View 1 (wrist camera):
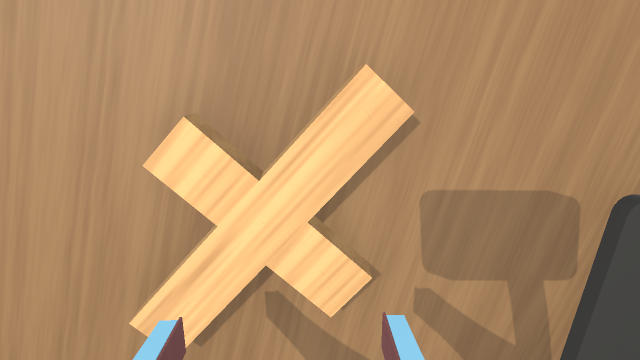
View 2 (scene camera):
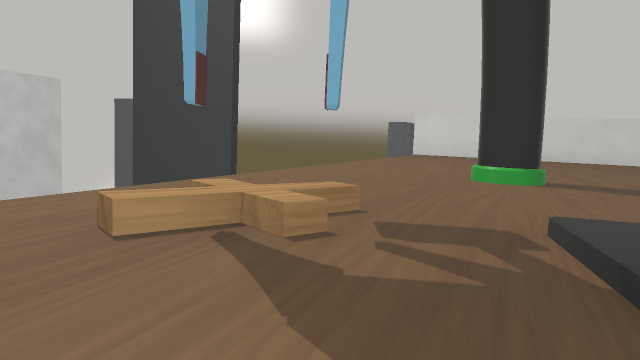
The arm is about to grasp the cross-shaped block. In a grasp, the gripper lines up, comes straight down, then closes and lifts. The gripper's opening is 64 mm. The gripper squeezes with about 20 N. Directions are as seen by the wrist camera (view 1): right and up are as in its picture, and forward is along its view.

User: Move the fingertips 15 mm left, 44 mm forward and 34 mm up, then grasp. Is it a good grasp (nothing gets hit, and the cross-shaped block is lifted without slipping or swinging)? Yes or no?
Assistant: Yes
